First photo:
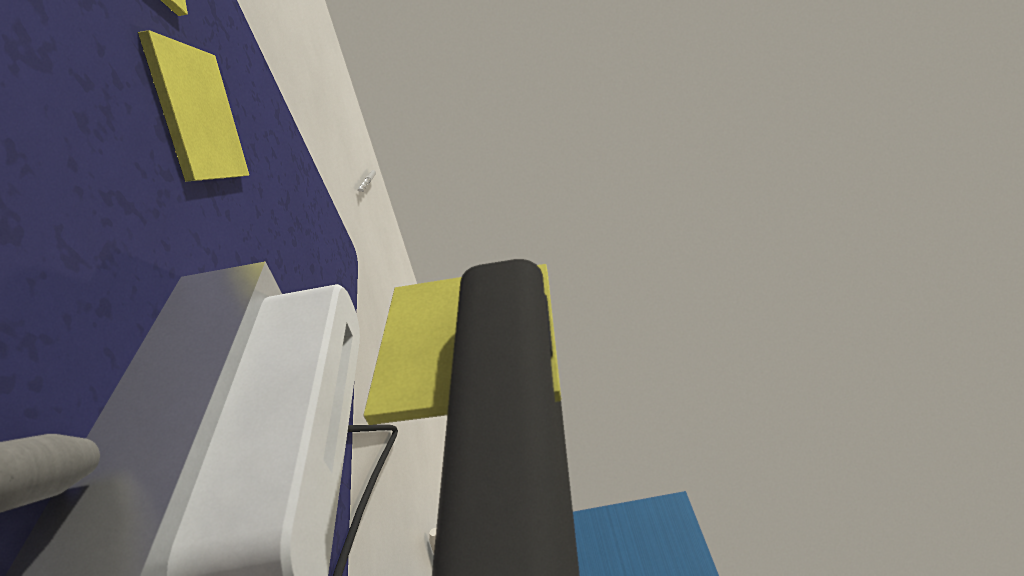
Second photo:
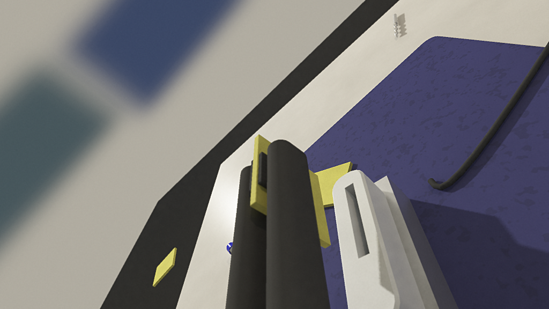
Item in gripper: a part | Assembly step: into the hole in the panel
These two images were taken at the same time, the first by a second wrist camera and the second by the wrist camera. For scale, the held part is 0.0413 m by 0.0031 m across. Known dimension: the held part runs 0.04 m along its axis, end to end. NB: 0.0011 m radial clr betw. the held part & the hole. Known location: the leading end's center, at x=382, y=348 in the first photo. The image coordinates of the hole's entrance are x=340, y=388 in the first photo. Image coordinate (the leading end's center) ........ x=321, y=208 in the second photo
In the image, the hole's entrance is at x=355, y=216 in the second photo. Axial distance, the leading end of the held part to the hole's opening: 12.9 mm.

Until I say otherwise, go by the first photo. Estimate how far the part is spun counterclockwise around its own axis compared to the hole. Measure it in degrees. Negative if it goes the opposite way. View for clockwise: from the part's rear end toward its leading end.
0

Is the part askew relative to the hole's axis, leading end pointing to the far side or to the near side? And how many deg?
7° to the far side

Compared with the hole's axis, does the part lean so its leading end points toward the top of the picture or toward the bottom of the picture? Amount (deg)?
2° up

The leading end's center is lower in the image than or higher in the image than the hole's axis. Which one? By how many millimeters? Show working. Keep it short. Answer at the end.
Leading end at x=382, y=348, hole at x=340, y=388
Gap along the axis ≈ 12.9 mm
Pushed straight in, it lands at x=327, y=358
Its miss has a component of 32.4 px toward the top of the picture
Scale that way ≈ 4.24 px/mm
Offset = 32.4 / 4.24 = 7.6 mm
So: 7.6 mm higher

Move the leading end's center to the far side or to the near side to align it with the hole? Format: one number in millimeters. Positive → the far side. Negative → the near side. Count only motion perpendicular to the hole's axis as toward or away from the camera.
5.4
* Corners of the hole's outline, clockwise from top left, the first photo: x=346, y=321, x=352, y=335, x=332, y=474, x=323, y=459
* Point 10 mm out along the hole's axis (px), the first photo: x=380, y=381
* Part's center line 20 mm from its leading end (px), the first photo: x=466, y=336
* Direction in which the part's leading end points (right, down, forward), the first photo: [-0.98, 0.15, 0.12]
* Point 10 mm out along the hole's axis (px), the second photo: x=341, y=204
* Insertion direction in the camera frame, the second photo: [0.71, 0.61, 0.35]
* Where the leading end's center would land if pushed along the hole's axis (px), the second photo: x=338, y=222
